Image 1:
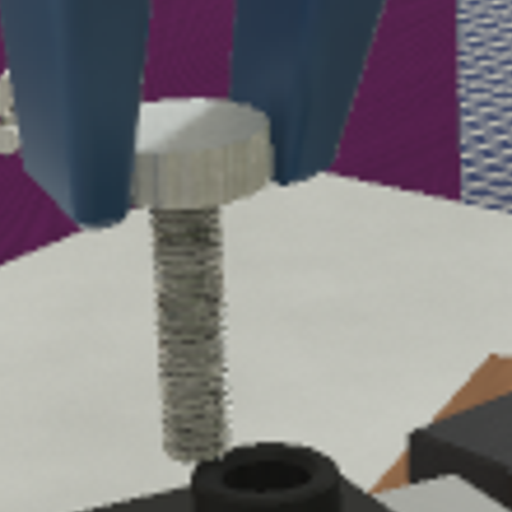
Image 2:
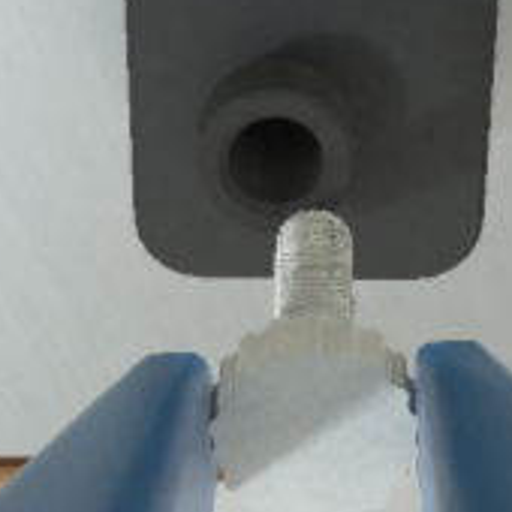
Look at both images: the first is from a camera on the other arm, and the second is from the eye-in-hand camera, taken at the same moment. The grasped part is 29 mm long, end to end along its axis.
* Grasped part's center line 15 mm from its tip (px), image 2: (314, 338)
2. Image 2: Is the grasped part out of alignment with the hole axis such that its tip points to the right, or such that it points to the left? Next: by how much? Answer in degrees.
0.0°
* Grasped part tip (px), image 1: (197, 450)
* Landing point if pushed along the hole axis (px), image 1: (197, 451)
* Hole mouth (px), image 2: (276, 165)
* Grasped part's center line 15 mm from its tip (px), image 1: (189, 282)
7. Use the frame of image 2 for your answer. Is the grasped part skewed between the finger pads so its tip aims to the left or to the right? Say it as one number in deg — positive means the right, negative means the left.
0.0
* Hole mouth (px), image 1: (265, 470)
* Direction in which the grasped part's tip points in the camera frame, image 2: [0.00, -0.58, 0.82]
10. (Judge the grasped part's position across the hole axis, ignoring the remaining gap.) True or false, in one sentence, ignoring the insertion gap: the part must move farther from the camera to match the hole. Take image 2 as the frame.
False, it must not move farther from the camera.
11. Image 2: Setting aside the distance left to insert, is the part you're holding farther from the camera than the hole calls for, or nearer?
Farther
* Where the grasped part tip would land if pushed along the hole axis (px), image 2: (313, 240)
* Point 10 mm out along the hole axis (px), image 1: (260, 357)
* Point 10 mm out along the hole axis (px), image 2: (274, 225)
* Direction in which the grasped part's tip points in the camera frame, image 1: [0.07, 0.93, 0.37]
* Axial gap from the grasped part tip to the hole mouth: 0.2 mm
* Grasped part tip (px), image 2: (313, 241)
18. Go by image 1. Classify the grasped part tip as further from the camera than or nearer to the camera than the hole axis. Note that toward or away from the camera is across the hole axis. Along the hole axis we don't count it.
Further
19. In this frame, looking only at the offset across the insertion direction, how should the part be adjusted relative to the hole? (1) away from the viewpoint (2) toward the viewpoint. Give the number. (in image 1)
2
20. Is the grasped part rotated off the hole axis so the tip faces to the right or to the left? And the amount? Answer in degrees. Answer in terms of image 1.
0.0°
